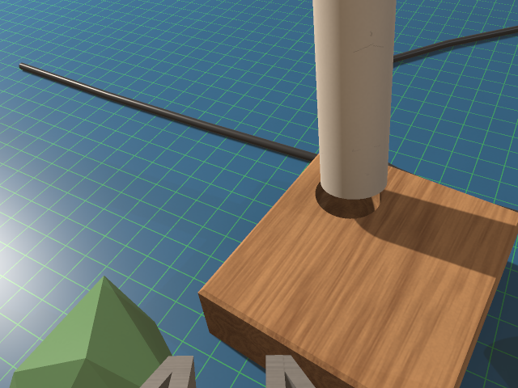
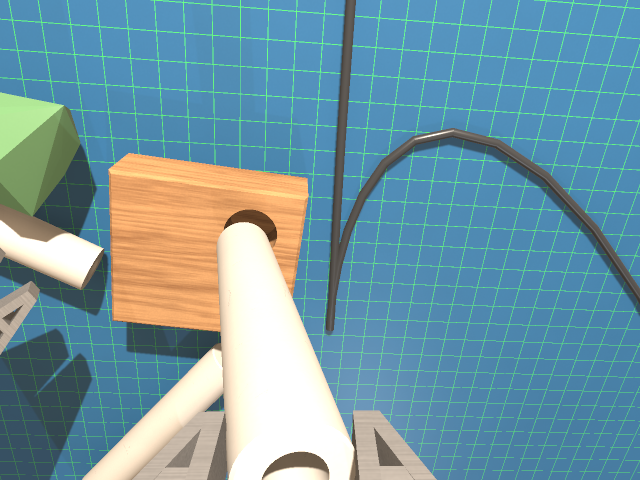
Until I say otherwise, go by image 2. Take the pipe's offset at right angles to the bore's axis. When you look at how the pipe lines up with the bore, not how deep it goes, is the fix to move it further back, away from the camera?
No

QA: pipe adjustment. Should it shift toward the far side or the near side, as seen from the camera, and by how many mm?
Near side, 2 mm

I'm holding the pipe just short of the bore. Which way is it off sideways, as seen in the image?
Left.

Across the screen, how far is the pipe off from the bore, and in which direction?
2 mm to the left

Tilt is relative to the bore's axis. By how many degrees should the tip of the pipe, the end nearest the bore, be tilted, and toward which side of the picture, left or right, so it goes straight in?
8° to the right

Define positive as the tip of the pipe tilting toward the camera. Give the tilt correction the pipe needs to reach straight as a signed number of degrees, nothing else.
11

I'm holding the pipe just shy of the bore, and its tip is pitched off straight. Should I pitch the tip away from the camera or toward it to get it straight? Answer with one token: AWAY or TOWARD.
TOWARD

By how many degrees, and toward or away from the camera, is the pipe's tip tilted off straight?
11 degrees, away from the camera.
